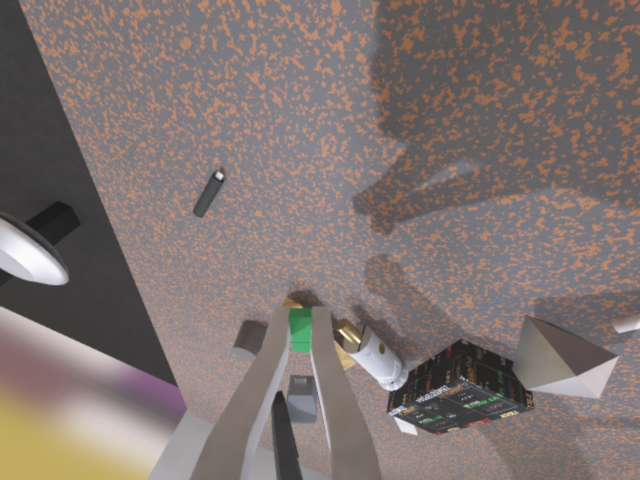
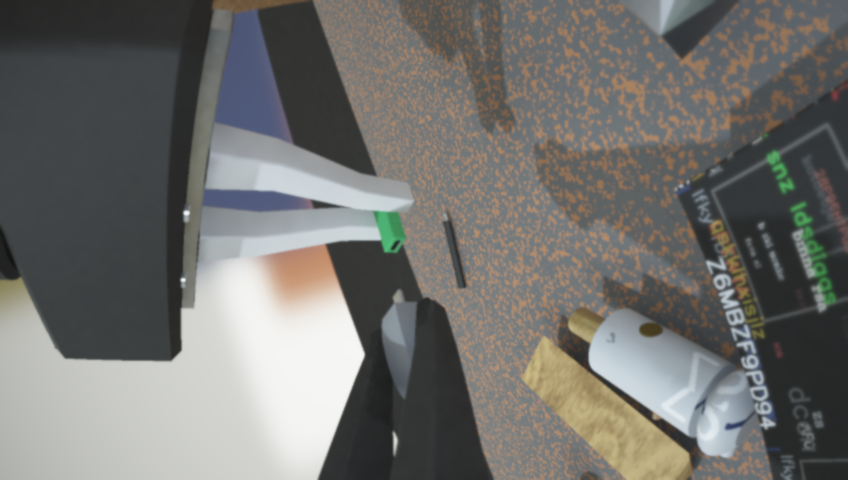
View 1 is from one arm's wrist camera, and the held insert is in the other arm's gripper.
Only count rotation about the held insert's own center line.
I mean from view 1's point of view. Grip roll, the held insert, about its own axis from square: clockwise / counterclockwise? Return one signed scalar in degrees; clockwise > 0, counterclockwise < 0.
23
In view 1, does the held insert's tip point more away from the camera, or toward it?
Toward
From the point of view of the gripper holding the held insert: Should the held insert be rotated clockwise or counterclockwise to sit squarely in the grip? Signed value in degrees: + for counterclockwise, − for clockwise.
-23
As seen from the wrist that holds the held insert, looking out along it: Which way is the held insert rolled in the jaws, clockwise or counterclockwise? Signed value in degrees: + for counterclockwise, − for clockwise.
23
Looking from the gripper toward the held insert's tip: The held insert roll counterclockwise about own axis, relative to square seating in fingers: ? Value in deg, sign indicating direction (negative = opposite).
23
